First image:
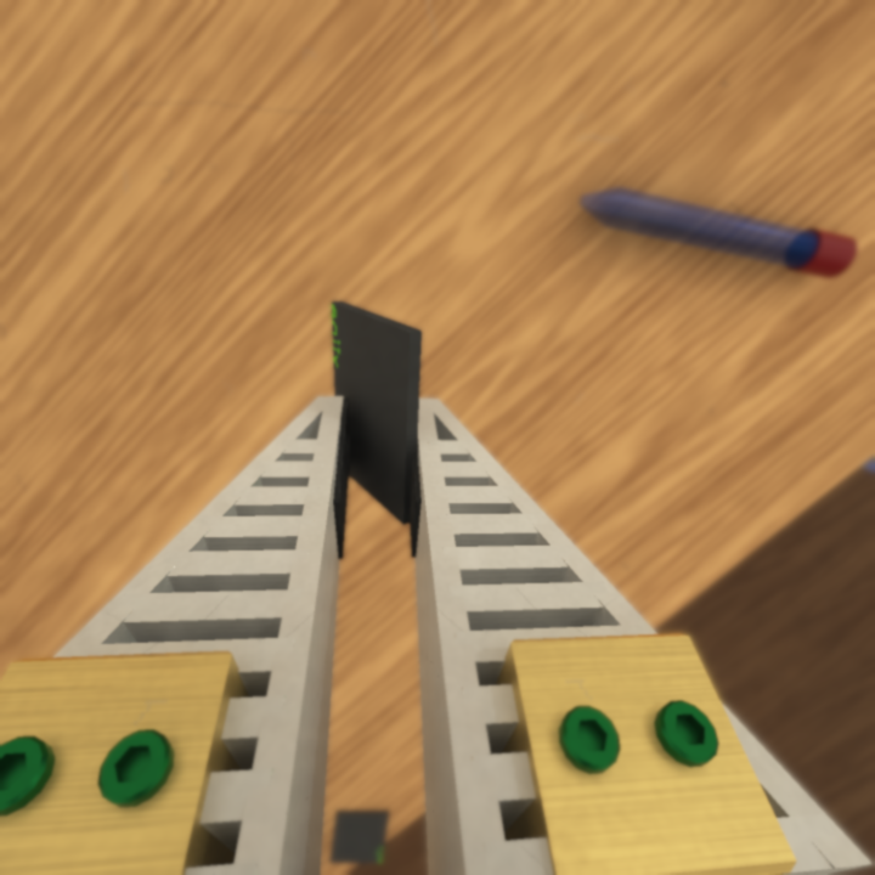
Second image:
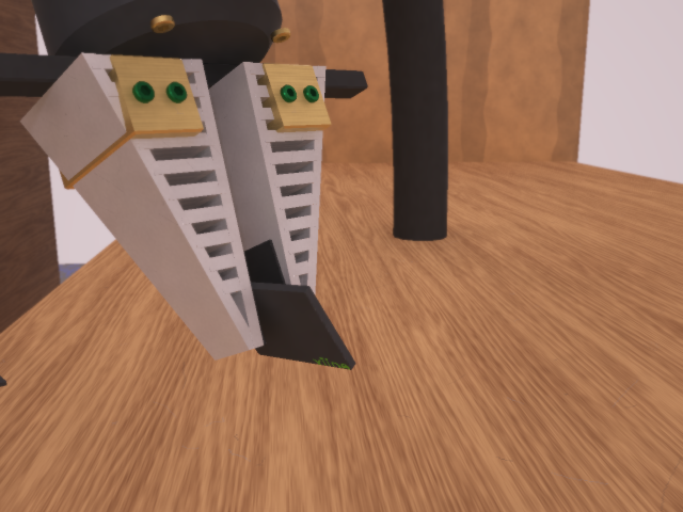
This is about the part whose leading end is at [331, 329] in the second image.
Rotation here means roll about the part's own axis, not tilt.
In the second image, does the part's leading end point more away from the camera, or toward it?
toward

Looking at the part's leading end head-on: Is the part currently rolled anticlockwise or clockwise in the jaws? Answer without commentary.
anticlockwise

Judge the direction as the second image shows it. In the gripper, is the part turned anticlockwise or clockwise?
anticlockwise

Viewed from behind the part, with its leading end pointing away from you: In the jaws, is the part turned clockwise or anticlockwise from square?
clockwise

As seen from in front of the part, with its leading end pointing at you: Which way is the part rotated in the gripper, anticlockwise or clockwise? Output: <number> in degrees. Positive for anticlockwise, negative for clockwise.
31
